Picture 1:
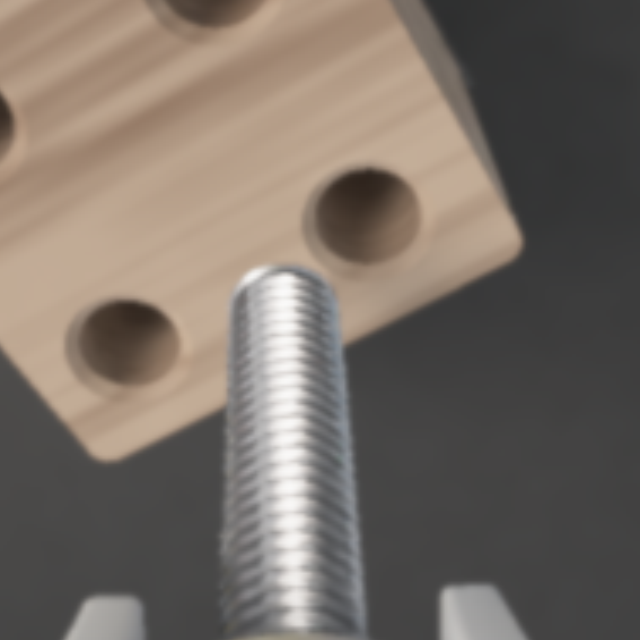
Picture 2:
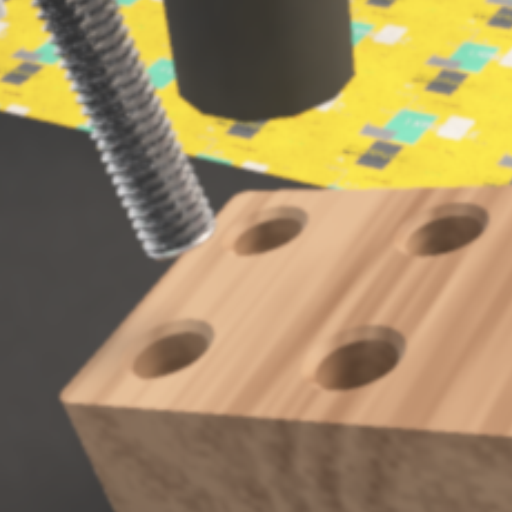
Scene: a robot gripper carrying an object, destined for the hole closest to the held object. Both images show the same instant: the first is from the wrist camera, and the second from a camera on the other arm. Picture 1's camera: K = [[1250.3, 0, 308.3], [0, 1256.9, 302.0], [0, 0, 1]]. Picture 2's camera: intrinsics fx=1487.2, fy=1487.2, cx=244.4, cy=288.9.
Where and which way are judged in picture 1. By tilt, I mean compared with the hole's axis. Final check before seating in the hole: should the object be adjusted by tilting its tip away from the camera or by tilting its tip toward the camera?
It should be adjusted by tilting its tip 7° away from the camera.
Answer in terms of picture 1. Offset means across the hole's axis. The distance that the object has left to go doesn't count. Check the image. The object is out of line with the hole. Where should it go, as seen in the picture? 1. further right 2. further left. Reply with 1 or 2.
1
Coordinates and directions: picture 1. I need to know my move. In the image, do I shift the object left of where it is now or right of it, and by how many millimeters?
Right of it, 13 mm
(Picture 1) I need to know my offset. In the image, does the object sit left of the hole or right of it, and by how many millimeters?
Left of it, 13 mm
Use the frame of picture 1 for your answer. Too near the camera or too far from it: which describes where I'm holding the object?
Too far from it.
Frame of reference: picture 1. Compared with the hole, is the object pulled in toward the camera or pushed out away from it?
Pushed out
